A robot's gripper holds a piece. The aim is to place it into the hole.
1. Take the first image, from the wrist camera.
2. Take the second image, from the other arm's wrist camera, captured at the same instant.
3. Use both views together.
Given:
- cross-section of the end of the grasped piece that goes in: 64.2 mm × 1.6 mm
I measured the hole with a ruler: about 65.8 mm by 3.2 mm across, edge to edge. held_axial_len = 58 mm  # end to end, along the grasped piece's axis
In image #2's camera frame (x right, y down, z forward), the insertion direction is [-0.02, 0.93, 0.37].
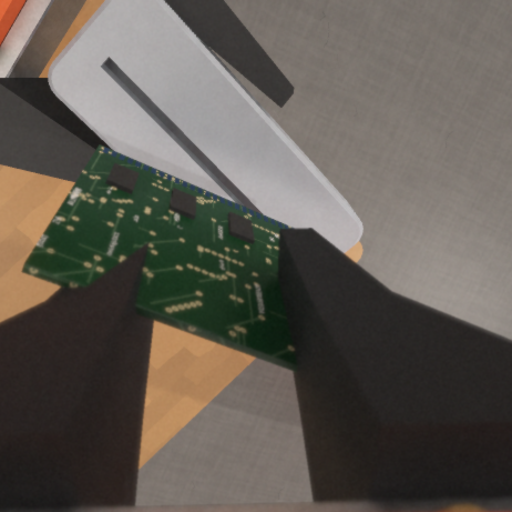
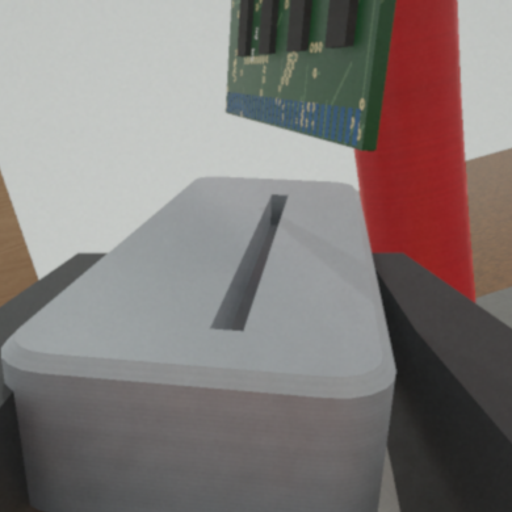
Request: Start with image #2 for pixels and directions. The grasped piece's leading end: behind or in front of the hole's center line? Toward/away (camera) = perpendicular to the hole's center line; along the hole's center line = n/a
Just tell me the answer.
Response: Behind
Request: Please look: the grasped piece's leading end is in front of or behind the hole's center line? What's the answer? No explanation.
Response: Behind
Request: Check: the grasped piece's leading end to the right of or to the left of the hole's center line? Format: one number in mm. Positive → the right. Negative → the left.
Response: 1.5
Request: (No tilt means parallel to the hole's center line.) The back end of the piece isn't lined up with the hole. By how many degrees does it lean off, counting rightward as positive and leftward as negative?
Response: +2°
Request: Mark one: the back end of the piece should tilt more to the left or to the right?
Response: left
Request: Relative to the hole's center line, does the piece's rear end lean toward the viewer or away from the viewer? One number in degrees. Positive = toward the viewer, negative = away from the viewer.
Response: -2
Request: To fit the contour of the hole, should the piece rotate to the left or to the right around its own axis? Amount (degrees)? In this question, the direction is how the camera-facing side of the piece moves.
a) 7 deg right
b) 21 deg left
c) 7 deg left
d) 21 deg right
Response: b
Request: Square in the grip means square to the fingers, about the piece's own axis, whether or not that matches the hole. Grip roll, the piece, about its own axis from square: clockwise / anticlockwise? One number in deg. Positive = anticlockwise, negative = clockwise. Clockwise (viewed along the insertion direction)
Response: -26
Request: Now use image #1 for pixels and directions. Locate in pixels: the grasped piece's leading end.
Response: (221, 199)
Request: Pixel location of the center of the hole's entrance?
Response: (197, 155)
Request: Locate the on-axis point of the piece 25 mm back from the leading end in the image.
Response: (223, 245)
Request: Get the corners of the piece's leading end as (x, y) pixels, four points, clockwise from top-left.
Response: (104, 146), (329, 242), (326, 247), (102, 152)
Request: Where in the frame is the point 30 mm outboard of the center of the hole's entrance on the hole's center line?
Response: (194, 191)
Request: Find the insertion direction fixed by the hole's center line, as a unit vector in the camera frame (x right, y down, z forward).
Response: [-0.01, -0.43, 0.90]
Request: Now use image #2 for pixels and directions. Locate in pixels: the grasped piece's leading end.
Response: (277, 126)
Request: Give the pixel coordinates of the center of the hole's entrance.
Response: (262, 239)
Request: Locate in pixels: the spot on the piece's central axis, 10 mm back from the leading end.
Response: (282, 54)
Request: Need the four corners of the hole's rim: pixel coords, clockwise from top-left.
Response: (271, 194), (288, 195), (243, 331), (209, 328)
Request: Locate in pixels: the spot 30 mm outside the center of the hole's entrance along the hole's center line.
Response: (270, 7)
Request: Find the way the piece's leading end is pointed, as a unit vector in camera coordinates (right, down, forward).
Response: [-0.06, 0.94, 0.34]
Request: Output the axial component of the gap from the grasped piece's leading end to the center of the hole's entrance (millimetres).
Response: 14.7 mm
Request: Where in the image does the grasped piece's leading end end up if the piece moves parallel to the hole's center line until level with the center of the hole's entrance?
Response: (272, 223)
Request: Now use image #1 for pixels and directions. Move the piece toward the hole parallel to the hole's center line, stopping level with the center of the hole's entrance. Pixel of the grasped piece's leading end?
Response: (219, 181)
